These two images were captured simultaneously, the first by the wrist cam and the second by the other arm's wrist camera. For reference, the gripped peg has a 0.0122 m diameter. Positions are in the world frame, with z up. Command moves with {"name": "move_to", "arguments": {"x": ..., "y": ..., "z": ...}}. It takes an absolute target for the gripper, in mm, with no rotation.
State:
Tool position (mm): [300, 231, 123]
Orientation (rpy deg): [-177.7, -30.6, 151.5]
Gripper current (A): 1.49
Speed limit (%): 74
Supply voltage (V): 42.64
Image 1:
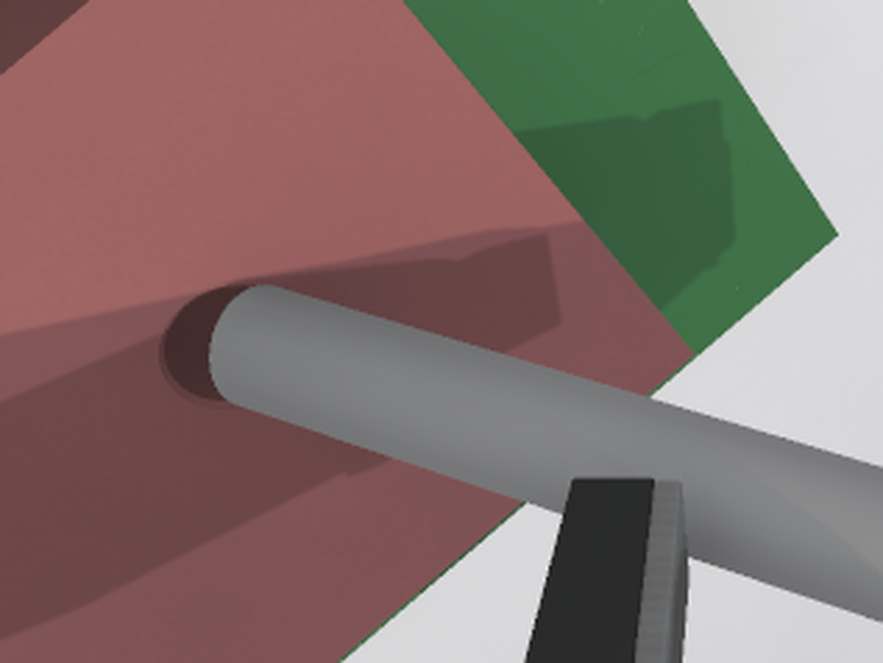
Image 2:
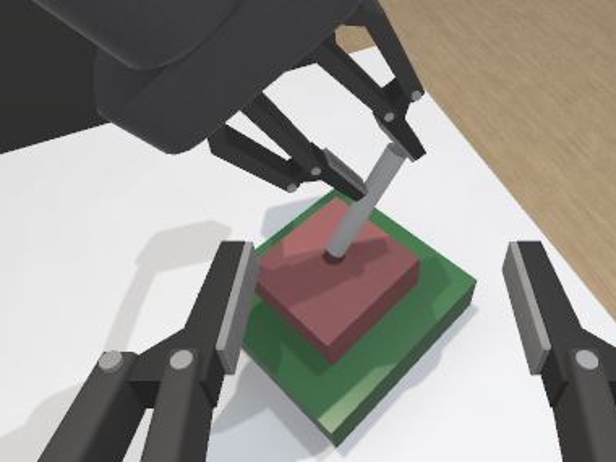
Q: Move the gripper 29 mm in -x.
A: {"name": "move_to", "arguments": {"x": 271, "y": 231, "z": 123}}
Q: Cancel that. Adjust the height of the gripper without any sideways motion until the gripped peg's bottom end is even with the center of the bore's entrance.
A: {"name": "move_to", "arguments": {"x": 300, "y": 231, "z": 120}}
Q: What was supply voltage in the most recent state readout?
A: 42.64 V
